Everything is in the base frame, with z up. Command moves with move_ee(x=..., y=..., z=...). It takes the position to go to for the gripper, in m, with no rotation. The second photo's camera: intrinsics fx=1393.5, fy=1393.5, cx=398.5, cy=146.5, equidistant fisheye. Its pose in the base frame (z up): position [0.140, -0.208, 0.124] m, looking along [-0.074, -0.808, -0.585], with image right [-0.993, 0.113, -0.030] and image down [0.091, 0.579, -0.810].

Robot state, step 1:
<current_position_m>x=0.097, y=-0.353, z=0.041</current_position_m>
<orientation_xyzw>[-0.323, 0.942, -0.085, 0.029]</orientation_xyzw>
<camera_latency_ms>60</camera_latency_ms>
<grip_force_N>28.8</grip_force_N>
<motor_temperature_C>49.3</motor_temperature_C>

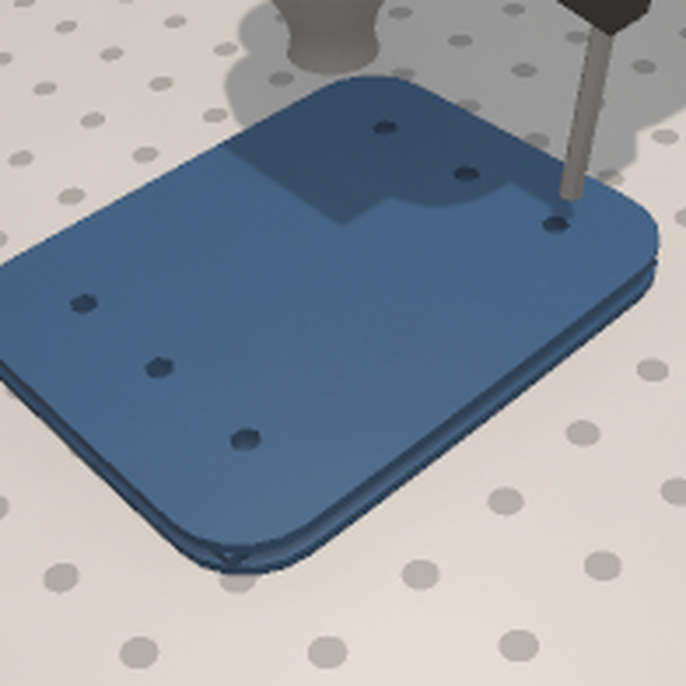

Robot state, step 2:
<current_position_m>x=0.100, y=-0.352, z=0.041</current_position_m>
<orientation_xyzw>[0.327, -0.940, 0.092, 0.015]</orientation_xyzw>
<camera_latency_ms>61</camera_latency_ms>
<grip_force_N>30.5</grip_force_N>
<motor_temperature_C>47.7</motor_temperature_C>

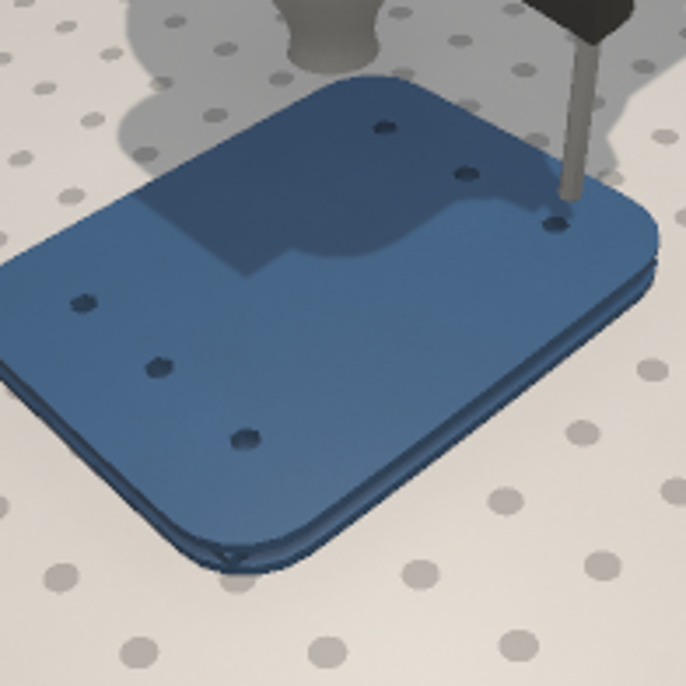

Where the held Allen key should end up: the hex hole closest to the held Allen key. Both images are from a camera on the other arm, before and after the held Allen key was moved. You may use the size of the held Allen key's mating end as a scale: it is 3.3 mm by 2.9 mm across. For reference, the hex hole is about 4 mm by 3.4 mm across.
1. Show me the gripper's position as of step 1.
x=0.097, y=-0.353, z=0.041

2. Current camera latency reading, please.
61 ms

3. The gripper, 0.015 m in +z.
move_ee(x=0.100, y=-0.352, z=0.056)
